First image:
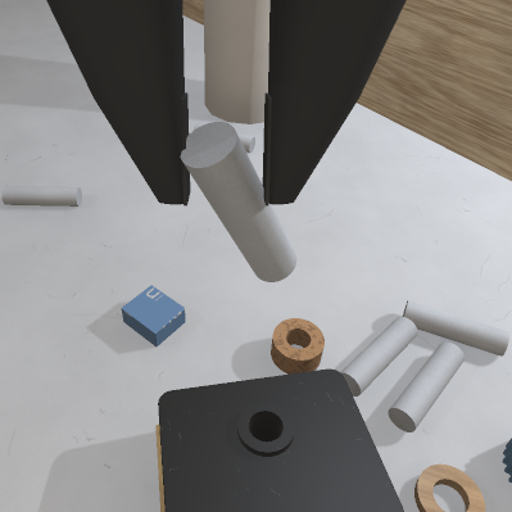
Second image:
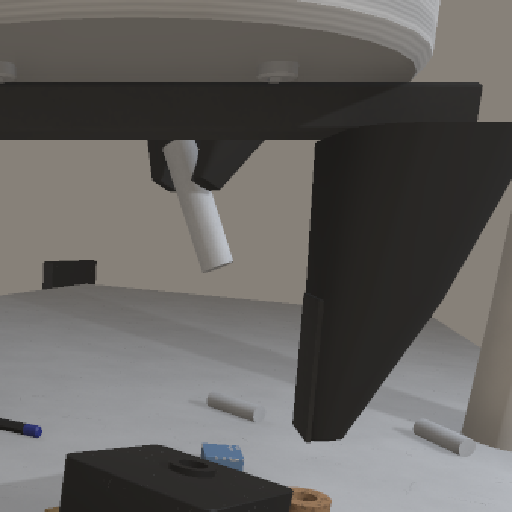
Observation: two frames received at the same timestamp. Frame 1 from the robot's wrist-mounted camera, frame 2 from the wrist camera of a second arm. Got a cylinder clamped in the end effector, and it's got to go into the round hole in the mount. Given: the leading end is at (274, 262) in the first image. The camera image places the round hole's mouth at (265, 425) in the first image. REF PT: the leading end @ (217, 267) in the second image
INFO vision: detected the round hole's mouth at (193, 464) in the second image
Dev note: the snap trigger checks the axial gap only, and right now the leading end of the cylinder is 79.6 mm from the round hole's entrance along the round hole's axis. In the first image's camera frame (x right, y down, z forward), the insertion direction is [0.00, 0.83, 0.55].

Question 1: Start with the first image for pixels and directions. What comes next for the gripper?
Swing the cylinder's rear end 18° right and 22° away from the camera, pivoting on its leading end. Shift the cylinder 0.1 cm right and 0.4 cm away from the camera. Then guide it straight in.

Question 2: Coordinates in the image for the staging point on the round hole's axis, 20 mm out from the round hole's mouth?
(268, 390)

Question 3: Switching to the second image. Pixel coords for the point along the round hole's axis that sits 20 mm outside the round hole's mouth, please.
(201, 417)

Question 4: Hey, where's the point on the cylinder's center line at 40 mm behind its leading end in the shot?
(185, 164)

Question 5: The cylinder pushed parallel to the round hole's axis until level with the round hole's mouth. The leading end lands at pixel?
(184, 463)

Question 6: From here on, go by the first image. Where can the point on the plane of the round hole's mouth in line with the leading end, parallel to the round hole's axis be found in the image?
(263, 435)

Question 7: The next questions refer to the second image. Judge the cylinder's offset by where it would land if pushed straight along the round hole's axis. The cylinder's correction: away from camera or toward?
Away from the camera.

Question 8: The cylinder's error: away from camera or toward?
Toward the camera.
